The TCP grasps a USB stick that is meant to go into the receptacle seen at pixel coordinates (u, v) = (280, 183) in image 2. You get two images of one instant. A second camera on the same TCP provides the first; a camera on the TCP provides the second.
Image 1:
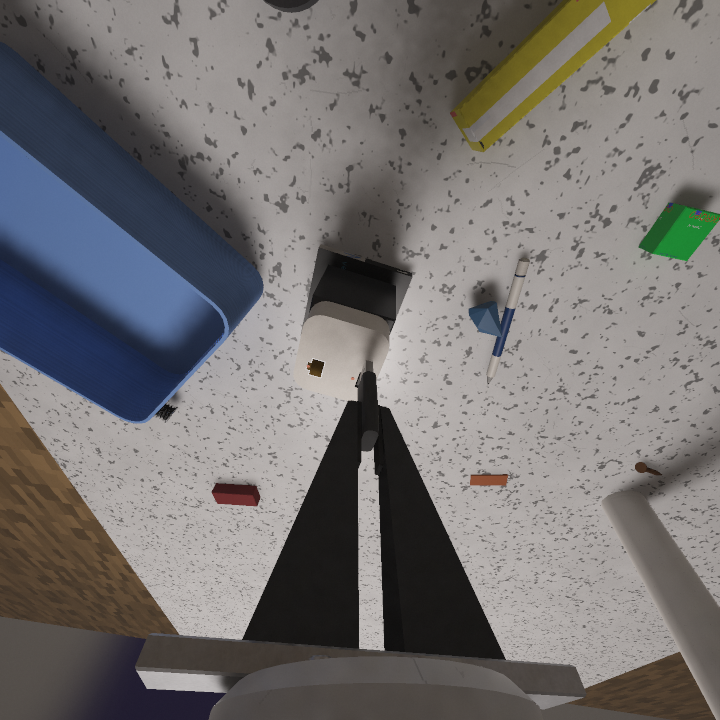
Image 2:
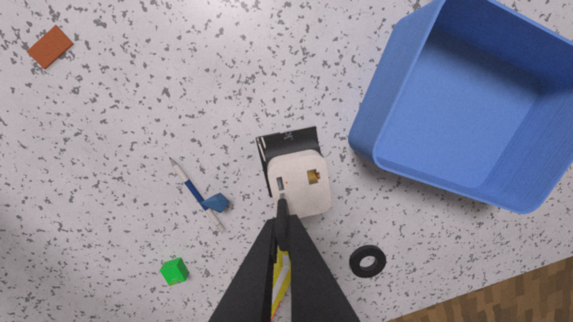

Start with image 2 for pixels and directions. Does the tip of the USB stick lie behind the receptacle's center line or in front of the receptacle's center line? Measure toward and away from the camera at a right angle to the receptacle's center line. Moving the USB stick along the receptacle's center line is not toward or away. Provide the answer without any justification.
Behind

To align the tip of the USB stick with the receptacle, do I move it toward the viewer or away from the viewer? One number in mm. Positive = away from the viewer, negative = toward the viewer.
-12.6

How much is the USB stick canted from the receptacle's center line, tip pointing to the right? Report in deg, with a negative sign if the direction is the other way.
+5

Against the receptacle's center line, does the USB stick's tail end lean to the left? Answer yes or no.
Yes

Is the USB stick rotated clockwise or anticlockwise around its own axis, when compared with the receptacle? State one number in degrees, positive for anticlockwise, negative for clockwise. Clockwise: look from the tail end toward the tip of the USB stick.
+1

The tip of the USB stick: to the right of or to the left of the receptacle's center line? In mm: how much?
0.9 mm right

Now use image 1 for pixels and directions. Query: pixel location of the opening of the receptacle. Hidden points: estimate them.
(360, 380)

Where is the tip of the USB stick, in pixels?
(366, 368)

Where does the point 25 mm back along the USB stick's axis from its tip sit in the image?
(367, 398)

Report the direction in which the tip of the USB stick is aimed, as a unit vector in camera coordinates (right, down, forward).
[0.00, -0.58, 0.81]

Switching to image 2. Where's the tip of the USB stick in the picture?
(283, 199)

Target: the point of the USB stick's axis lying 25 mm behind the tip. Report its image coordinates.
(283, 216)

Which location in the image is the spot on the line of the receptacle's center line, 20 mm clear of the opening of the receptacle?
(281, 194)

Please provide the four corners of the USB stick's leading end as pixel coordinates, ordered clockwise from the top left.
(279, 193), (284, 192), (287, 204), (282, 205)

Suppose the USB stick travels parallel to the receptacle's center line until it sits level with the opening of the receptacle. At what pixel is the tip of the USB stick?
(283, 197)

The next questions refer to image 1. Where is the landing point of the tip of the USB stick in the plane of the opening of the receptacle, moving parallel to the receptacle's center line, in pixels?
(366, 364)

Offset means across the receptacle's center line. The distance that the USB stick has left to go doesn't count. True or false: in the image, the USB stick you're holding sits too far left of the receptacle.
False

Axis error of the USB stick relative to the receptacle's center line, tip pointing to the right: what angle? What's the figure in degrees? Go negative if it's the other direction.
-5
